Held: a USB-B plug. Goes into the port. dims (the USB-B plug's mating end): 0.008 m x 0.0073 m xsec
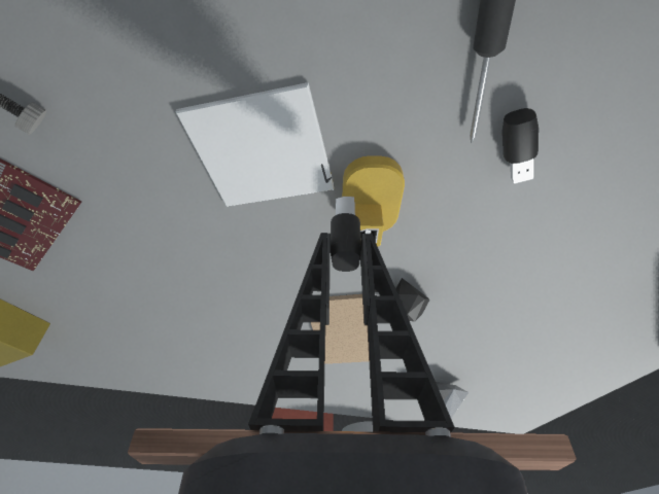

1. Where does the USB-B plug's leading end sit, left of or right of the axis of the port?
Left
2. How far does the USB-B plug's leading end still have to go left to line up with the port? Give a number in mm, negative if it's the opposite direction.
-9
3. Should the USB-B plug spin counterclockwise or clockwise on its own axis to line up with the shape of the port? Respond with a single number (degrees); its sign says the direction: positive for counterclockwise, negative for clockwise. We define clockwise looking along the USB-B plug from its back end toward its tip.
-0.9
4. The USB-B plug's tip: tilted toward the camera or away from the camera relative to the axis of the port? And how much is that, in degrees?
0.4° toward
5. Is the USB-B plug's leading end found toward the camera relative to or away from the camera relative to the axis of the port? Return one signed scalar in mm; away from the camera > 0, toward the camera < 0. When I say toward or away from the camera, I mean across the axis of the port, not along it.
-24
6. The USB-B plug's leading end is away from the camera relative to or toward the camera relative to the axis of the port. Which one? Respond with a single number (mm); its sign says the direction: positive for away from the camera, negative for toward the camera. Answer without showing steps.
-24
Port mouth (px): (367, 236)
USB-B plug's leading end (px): (344, 203)
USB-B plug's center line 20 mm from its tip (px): (345, 239)
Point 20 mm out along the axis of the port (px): (370, 270)
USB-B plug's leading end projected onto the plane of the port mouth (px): (344, 197)
